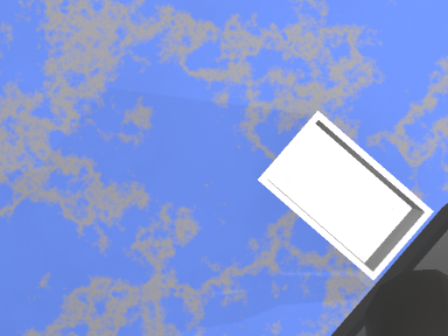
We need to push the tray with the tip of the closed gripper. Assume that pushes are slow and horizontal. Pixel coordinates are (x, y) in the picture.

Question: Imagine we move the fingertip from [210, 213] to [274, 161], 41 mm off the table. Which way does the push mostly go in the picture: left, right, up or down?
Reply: right

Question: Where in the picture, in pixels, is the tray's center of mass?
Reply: [341, 193]

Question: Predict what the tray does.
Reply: It slides, and turns clockwise by about 15° (seen from above).
